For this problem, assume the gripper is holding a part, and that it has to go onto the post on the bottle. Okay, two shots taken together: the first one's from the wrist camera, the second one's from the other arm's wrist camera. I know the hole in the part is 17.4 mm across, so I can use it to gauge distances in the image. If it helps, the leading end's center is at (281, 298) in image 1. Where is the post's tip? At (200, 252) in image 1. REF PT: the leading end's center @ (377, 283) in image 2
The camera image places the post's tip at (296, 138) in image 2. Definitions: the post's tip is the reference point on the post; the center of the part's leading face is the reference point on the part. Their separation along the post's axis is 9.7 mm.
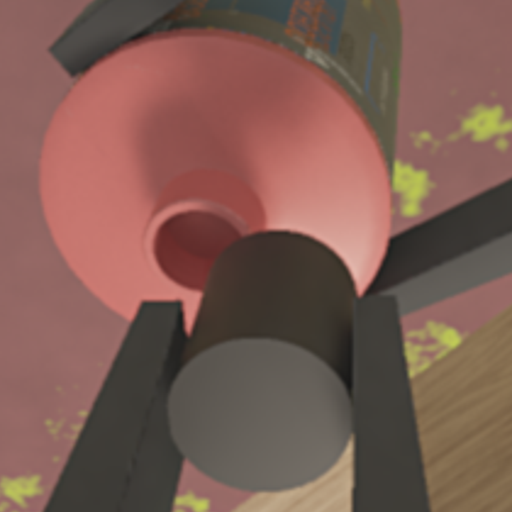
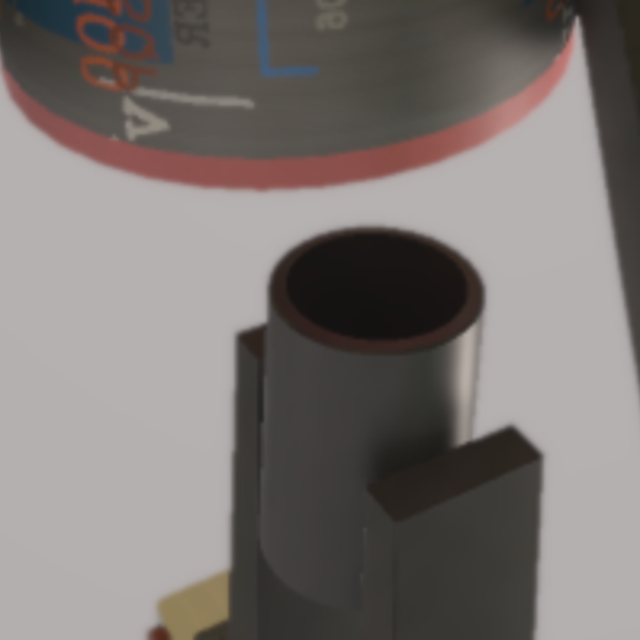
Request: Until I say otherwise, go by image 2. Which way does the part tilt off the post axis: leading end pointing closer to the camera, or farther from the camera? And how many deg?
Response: 4.8° farther
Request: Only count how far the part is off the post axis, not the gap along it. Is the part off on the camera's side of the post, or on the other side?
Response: the camera's side
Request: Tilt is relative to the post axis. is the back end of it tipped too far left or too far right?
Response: left
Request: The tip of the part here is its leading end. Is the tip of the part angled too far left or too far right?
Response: Too far right
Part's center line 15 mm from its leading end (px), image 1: (271, 355)
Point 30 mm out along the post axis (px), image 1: (155, 382)
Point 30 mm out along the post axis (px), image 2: (306, 374)
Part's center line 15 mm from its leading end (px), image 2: (369, 414)
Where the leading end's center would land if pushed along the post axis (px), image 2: (376, 199)
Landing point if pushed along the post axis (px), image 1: (289, 260)
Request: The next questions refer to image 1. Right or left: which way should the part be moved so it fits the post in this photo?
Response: left
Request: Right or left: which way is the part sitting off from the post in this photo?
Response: right
